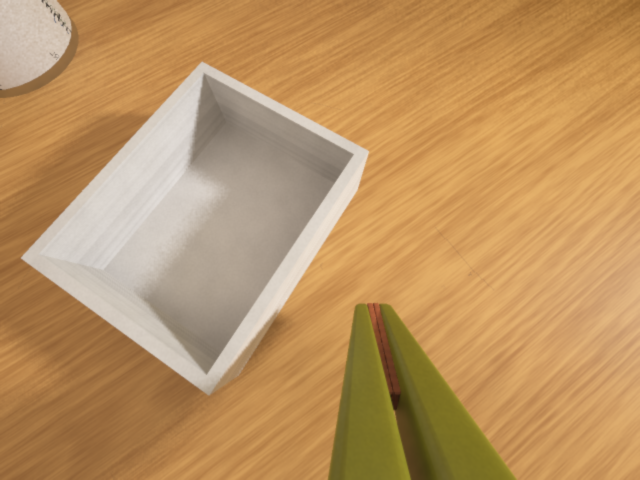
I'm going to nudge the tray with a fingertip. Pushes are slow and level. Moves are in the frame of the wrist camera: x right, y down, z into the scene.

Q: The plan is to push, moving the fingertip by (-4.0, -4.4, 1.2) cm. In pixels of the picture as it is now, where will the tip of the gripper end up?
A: (264, 190)

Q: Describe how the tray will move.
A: It slides, and turns counterclockwise by about 20° (seen from above).
